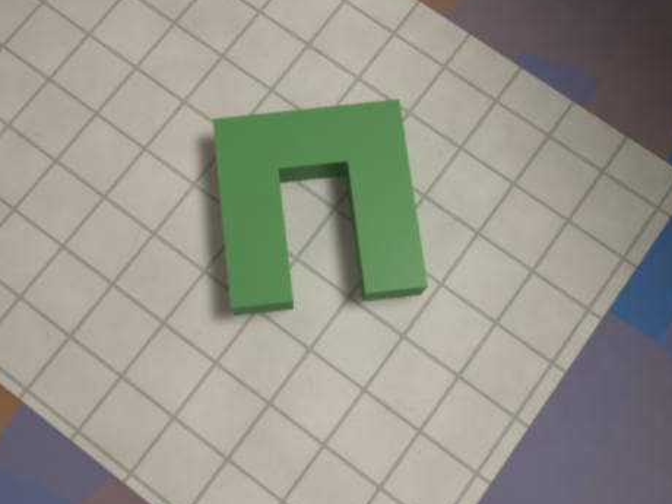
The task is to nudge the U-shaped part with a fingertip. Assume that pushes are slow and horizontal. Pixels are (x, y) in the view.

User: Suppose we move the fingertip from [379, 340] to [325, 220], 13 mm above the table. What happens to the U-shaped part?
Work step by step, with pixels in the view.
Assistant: In the view, it goes mostly up.
The center of mass is at [315, 197].
The push's line passes through the center of mass.
Pushing up, through the center of mass, slides it with almost no turn.
Answer: It slides along with almost no turn.
